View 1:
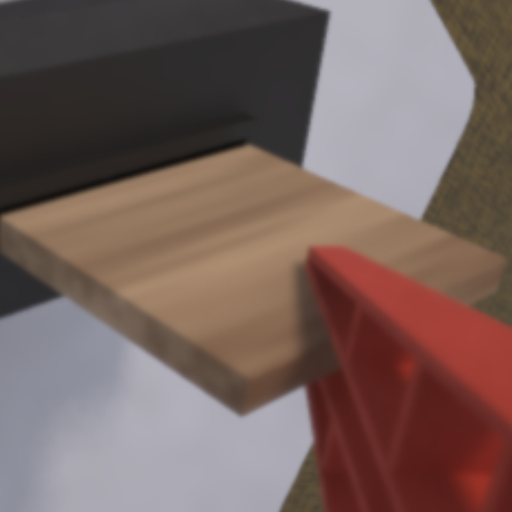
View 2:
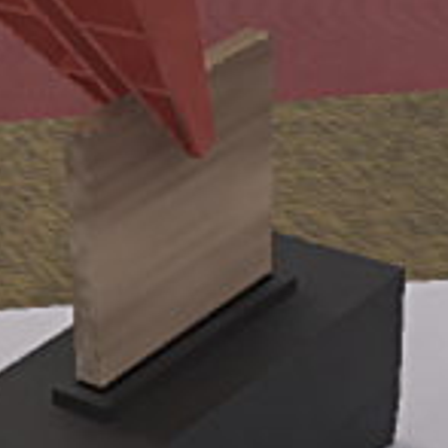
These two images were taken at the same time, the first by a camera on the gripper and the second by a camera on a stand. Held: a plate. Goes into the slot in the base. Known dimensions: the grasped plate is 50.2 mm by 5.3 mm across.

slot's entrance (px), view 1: [129, 190]
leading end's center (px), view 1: [133, 193]
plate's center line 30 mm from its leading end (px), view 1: [283, 274]
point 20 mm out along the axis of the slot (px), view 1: [224, 240]
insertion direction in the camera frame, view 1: [-0.61, -0.42, 0.68]
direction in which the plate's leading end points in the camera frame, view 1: [-0.60, -0.42, 0.68]
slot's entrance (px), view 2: [179, 327]
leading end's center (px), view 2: [178, 322]
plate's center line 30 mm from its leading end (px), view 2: [174, 169]
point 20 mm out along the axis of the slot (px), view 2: [176, 227]
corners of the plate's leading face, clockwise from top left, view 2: [77, 378], [247, 263], [271, 270], [101, 388]
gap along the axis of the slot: 1 mm
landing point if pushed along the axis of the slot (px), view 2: [178, 328]
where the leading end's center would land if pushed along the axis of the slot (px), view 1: [127, 190]

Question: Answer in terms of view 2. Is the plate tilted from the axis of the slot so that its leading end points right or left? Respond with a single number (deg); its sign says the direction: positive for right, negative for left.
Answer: 0

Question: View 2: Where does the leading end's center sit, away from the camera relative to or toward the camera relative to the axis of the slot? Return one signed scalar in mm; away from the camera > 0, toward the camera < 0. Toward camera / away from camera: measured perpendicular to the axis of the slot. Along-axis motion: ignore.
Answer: 0
